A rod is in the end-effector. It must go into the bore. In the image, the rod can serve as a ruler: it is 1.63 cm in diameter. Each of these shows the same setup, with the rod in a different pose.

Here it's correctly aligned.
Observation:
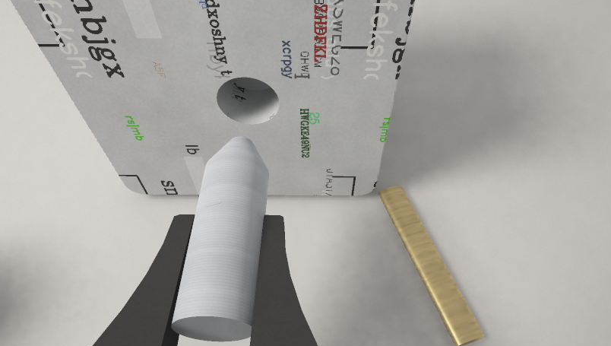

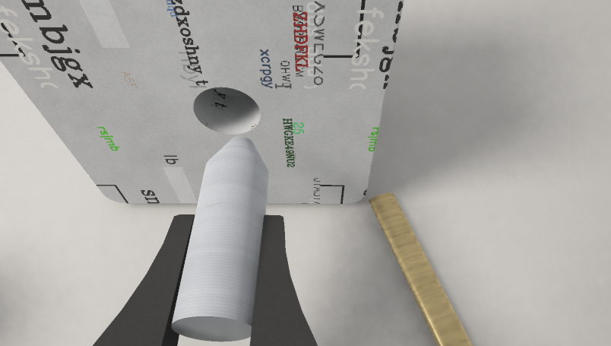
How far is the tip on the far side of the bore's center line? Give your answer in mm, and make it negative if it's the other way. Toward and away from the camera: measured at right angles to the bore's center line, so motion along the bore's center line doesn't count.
+1.7
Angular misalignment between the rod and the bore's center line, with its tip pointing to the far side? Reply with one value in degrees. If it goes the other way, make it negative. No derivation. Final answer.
+2
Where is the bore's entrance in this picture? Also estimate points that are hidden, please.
(227, 112)
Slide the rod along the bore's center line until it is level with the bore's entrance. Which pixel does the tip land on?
(245, 119)
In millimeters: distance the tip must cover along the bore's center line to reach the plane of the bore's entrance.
9.2 mm

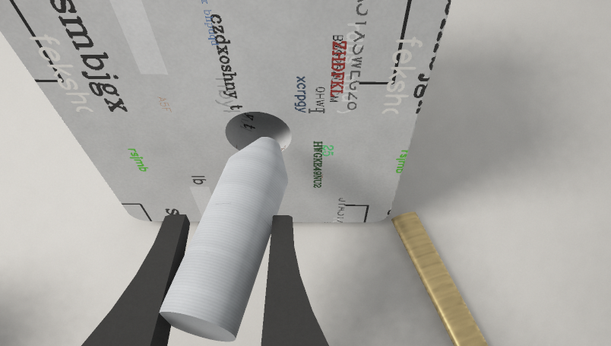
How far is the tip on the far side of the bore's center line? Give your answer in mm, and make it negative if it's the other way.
-2.2
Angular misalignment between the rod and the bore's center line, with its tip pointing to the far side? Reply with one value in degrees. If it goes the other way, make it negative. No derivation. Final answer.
-3
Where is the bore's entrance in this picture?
(258, 135)
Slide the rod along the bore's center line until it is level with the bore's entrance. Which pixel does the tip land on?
(270, 131)
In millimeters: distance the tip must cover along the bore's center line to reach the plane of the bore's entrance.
5.0 mm
